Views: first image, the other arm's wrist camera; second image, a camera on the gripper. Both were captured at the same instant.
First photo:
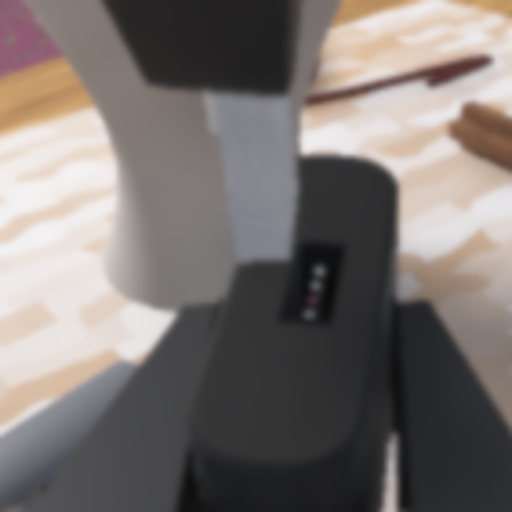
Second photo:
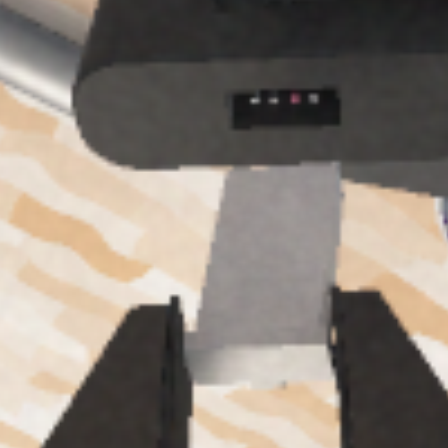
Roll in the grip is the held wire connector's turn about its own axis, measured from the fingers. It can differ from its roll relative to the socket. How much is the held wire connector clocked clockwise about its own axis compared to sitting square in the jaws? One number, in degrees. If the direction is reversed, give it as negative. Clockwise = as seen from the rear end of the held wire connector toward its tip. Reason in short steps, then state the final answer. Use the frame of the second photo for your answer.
Across its tip, its midline runs from (232, 183) to (340, 176)
Square in the fingers, that would run from (231, 179) to (341, 181)
So it's rolled about 7° counterclockwise
Answer: -7
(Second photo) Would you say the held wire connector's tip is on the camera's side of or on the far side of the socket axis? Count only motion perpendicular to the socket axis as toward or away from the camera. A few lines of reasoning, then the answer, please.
The second photo: tip at (286, 180), socket at (283, 109)
The first photo: tip at (269, 225), socket at (313, 280)
Let g be the gap along the axis, d the offset away from the second photo's camera, and s the offset to the right in the second photo
s ≈ 0.6 mm
In the second photo it looks 7.0 mm out along the axis: 0.62 g + 0.79 d = 7.0
In the first photo it looks -3.7 mm across the axis (right is positive): -0.95 d - 0.31 s = -3.7
Solving: g = 6.6 mm, d = 3.7 mm
Answer: Far side
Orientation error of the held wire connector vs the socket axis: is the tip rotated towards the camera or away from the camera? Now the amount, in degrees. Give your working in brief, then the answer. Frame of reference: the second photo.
If it were straight, the held wire connector would be seen about 42° from end-on
It's seen about 44° from end-on
Its rear end leans 44 - 42 = 2° away from the camera, so its tip points towards the camera
Answer: 2 degrees towards
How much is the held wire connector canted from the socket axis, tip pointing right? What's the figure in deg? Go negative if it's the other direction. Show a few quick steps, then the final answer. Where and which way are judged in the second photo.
Tip at (286, 180)
20 mm back along its center line: (262, 340)
If it were straight, that would be at (277, 334)
The difference has a component of 15.1 px left
At about 11.62 px/mm, that's 15.1 / 11.62 = 1.3 mm
Its rear end leans asin(1.3 / 20) = 4° that way, so its tip points right
Answer: 4
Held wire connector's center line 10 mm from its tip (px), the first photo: (257, 127)
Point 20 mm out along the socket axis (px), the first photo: (303, 98)
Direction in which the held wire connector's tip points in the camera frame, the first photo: [0.04, 0.83, 0.55]
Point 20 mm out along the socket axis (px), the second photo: (275, 249)
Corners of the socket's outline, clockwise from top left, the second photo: (225, 91), (338, 87), (340, 125), (230, 129)
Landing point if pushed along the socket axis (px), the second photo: (288, 137)
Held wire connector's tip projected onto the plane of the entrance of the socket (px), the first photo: (274, 279)
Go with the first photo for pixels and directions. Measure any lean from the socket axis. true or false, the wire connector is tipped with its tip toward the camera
true
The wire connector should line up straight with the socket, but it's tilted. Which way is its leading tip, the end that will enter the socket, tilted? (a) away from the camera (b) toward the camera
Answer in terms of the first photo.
b
